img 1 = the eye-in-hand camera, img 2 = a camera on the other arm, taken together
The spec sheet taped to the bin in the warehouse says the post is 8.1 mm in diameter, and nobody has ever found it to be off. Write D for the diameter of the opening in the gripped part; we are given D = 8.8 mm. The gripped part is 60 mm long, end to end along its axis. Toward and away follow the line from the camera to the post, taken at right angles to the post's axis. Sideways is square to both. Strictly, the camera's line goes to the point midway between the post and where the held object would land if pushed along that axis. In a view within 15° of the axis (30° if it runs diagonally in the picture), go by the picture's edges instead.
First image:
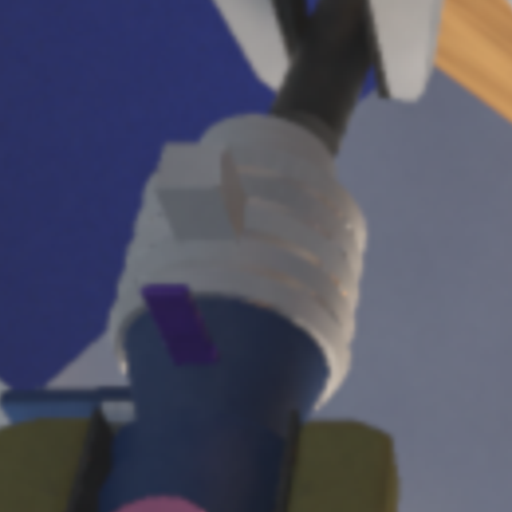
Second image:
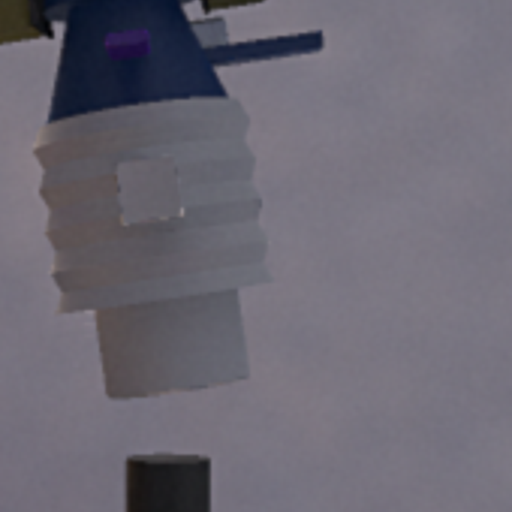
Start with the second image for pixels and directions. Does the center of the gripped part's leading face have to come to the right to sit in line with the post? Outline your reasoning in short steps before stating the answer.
Leading end at (178, 387), post at (168, 458)
Gap along the axis ≈ 6.8 mm
Pushed straight on, it lands at (178, 460)
Its miss has a component of 9.8 px to the right
Scale that way ≈ 10.62 px/mm
Offset = 9.8 / 10.62 = 0.9 mm
So: no

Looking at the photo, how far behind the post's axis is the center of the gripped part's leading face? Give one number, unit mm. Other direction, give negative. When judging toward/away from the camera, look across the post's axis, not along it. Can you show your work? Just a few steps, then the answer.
The second image: leading end at (178, 387), post at (168, 458)
The first image: leading end at (268, 164), post at (301, 138)
Let g be the gap along the axis, d the offset away from the second image's camera, and s the offset to the right in the second image
s ≈ 0.9 mm
In the second image it looks 6.5 mm out along the axis: 1.0 g + 0.1 d = 6.5
In the first image it looks 3.8 mm out along the axis: 0.74 g + 0.6 d + 0.31 s = 3.8
Solving: g = 6.7 mm, d = -2.5 mm
So: -2.5

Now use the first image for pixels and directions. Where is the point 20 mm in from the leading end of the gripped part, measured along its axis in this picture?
(238, 313)

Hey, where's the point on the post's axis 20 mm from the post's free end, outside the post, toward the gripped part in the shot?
(244, 279)

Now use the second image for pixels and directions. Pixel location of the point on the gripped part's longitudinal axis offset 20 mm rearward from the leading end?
(147, 176)

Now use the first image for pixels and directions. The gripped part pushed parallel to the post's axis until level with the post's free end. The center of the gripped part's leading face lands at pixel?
(287, 119)

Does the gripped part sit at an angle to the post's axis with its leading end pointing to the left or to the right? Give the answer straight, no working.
left

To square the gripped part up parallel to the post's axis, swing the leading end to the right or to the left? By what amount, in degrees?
8 degrees right

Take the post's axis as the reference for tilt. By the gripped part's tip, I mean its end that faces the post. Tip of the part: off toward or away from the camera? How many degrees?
Away, 5°

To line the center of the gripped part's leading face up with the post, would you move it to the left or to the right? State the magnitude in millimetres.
2.0 mm right

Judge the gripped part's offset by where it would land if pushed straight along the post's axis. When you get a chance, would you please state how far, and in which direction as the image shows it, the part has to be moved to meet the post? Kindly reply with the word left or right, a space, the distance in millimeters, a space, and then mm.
right 2.0 mm
